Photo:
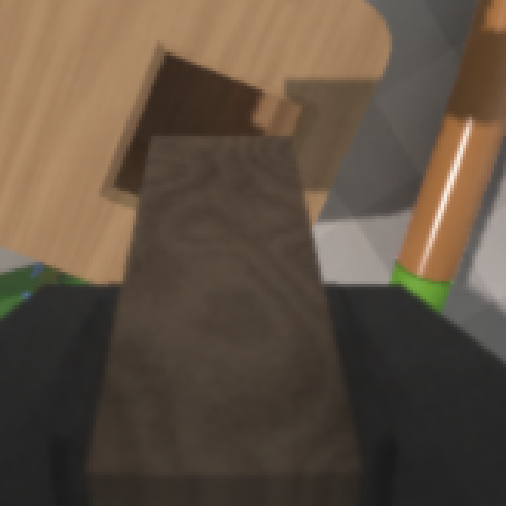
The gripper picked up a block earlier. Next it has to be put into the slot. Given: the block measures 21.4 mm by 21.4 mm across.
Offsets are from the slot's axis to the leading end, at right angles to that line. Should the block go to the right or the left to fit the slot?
It should go to the left.

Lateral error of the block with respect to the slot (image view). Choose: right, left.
Right

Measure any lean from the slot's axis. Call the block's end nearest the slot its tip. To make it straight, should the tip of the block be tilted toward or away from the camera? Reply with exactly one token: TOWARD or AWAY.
AWAY

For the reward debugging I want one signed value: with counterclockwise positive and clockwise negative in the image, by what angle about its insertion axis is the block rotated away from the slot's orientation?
22°

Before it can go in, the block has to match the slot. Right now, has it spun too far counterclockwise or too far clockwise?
counterclockwise
